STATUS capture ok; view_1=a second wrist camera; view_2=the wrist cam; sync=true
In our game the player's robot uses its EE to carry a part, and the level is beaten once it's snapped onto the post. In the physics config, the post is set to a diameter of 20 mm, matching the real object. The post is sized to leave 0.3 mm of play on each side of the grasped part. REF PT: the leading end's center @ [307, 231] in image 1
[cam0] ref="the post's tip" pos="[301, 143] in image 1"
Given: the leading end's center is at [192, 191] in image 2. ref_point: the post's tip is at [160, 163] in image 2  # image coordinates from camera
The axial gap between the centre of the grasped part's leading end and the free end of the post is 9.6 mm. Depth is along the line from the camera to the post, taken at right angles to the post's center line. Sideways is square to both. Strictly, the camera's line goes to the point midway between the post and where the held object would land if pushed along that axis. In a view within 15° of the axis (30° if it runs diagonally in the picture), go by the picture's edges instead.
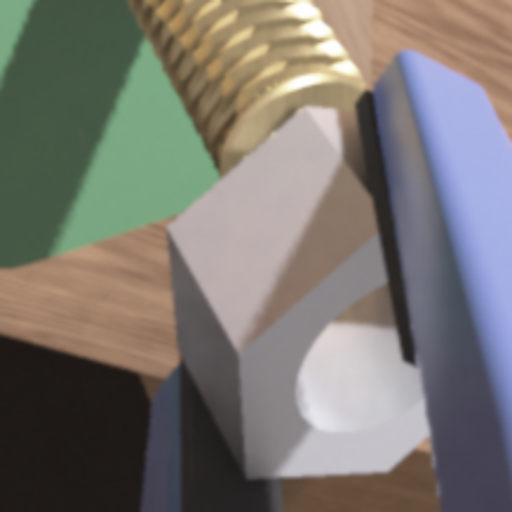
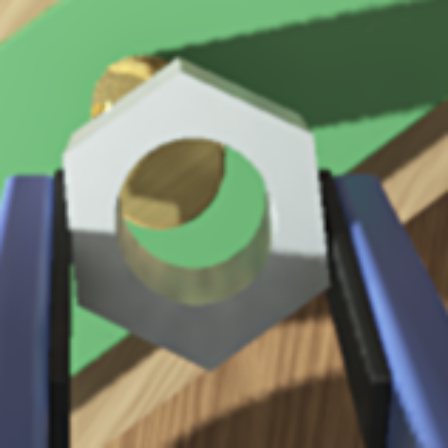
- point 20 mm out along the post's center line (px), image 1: [383, 284]
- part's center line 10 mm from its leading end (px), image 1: [353, 301]
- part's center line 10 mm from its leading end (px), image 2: [193, 207]
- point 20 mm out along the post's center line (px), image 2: [170, 195]
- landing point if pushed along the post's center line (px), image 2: [186, 176]
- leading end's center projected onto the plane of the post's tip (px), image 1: [271, 166]
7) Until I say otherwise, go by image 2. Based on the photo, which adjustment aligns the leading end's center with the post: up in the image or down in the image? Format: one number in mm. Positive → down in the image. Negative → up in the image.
-2
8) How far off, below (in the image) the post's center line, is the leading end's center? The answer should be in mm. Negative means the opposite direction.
2
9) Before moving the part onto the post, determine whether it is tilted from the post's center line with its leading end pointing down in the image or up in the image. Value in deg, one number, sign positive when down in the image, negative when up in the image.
1.1
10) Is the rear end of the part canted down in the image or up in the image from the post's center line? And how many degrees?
up, 1.1°
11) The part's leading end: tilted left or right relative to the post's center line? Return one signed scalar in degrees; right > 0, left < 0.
3.7
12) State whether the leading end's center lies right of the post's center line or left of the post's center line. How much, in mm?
right, 4 mm
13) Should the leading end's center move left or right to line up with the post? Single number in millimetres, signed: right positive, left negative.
-4
